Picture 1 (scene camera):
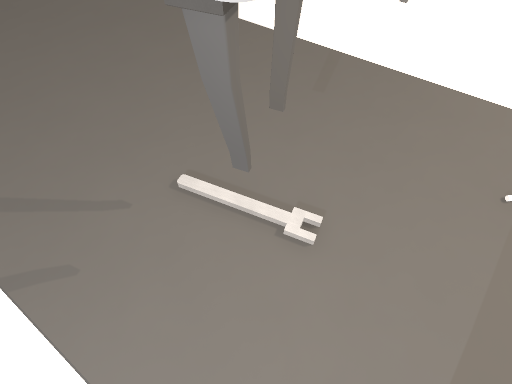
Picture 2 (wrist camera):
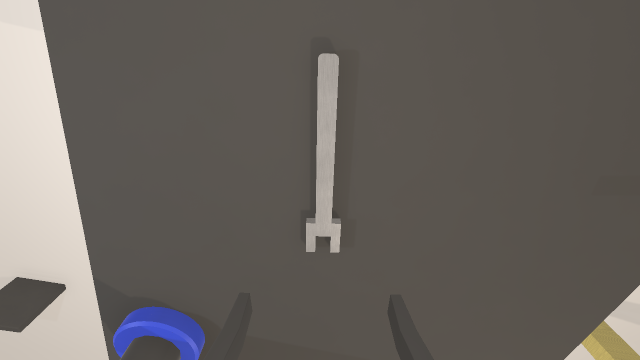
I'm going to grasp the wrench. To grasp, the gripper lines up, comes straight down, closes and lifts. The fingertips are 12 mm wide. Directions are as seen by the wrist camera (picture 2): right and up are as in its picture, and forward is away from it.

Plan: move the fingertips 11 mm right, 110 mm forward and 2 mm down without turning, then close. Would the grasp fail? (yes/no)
yes

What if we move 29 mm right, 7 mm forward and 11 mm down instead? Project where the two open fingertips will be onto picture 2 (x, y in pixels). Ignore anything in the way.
(315, 318) and (445, 319)
